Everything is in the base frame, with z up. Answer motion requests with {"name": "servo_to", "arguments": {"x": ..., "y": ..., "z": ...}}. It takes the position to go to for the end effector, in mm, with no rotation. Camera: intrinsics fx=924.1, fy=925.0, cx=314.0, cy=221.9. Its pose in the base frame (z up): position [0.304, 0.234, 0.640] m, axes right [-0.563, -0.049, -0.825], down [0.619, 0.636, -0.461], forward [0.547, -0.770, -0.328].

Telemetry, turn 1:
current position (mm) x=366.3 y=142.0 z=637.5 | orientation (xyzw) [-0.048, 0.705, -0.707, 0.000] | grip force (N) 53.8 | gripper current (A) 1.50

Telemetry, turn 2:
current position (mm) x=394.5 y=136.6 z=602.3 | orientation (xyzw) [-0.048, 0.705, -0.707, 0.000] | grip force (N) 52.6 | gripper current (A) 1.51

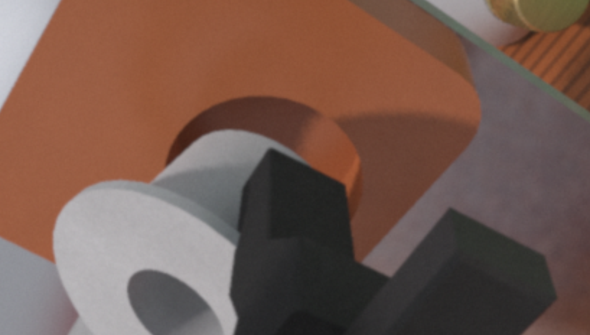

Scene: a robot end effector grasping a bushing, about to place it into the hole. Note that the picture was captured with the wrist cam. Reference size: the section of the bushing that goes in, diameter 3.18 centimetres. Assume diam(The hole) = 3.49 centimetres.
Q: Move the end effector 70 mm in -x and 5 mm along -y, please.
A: {"name": "servo_to", "arguments": {"x": 324.5, "y": 131.6, "z": 602.3}}
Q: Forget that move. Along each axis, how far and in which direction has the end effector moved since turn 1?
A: x=28.2 y=-5.4 z=-35.2
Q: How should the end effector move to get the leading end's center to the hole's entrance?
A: {"name": "servo_to", "arguments": {"x": 400.5, "y": 119.9, "z": 600.3}}
